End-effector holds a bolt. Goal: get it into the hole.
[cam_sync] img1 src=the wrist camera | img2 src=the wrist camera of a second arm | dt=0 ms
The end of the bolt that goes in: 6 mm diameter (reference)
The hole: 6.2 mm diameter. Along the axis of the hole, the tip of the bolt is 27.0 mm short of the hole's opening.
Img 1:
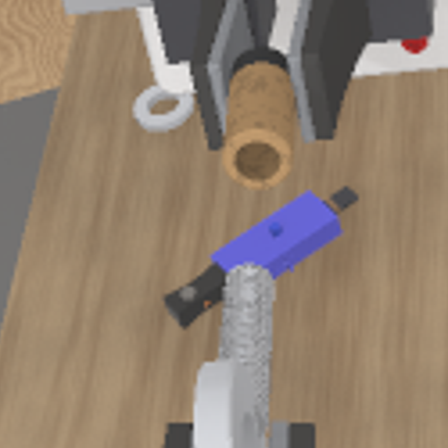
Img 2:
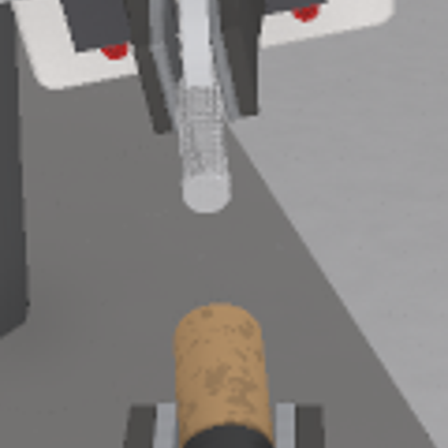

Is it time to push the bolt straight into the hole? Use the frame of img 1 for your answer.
Yes. It's lined up and straight, so push it straight in.
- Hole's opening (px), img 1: (257, 161)
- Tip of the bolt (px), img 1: (249, 282)
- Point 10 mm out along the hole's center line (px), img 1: (254, 203)
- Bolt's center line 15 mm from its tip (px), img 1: (244, 363)
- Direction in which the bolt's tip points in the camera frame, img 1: [0.01, -0.61, 0.79]
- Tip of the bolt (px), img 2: (206, 194)
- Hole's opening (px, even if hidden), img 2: (217, 336)
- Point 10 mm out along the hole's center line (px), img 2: (213, 279)
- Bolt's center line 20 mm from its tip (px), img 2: (199, 109)
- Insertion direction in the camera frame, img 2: [0.08, 0.63, -0.77]
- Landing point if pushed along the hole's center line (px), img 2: (217, 336)
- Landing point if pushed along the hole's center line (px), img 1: (257, 161)
